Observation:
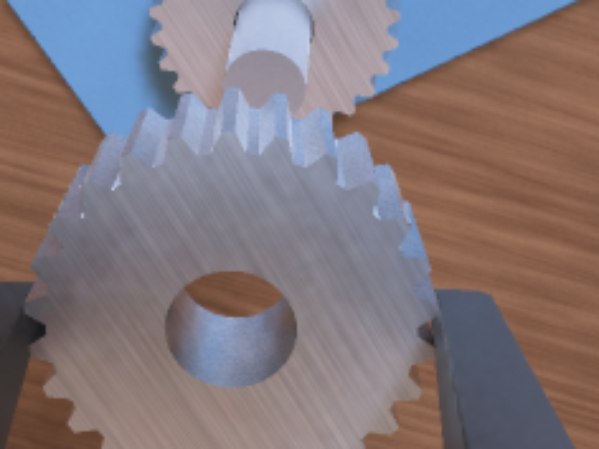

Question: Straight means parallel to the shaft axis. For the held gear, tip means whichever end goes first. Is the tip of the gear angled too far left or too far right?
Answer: Too far left
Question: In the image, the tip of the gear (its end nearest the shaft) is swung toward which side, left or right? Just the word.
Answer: left
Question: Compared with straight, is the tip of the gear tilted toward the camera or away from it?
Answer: The tip is tilted 12.5° away from the camera.
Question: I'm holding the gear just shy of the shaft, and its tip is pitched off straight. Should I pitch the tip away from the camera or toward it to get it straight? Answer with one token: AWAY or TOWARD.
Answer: TOWARD
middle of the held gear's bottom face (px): (235, 266)
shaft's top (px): (263, 88)
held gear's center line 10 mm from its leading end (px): (232, 307)
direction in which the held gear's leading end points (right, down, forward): [0.03, -0.41, 0.91]
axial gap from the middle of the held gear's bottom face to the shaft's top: 42.3 mm
